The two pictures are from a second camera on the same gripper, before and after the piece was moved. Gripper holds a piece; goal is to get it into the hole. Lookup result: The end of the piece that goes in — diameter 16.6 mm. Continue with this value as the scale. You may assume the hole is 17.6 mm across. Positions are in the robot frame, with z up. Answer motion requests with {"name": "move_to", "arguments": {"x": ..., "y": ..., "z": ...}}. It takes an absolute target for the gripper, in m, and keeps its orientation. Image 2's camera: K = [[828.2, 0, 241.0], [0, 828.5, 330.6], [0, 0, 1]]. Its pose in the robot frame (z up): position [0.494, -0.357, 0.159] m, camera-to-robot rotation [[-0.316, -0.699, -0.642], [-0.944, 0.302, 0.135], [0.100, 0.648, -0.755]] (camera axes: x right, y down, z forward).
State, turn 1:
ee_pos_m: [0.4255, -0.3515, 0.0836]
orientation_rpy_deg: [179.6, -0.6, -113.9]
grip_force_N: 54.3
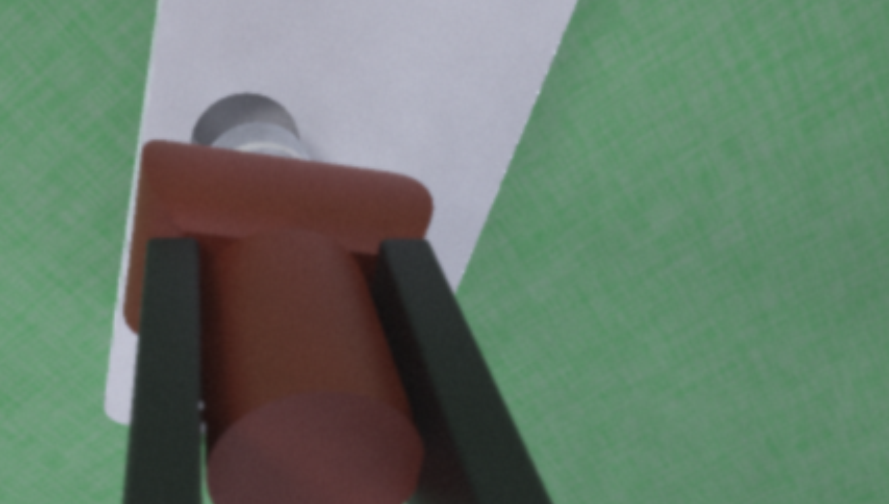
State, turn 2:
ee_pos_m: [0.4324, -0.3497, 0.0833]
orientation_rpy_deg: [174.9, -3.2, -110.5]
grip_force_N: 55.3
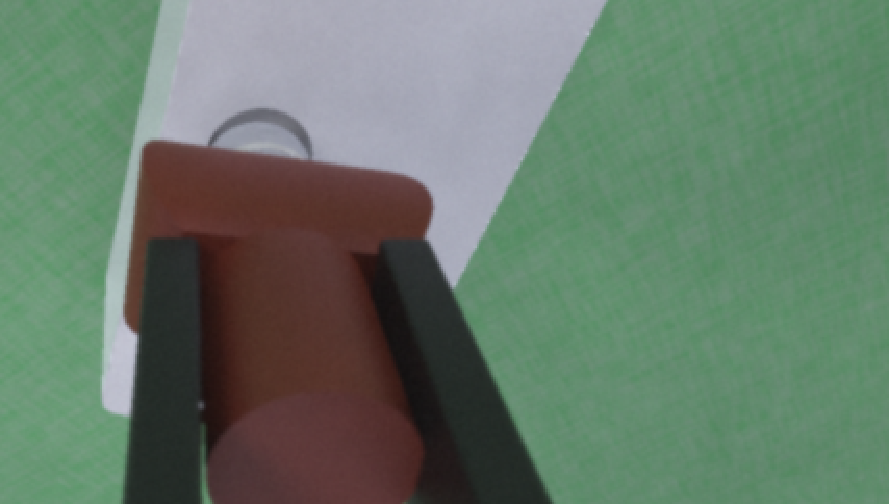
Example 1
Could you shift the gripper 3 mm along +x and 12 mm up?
{"name": "move_to", "arguments": {"x": 0.4354, "y": -0.3497, "z": 0.0953}}
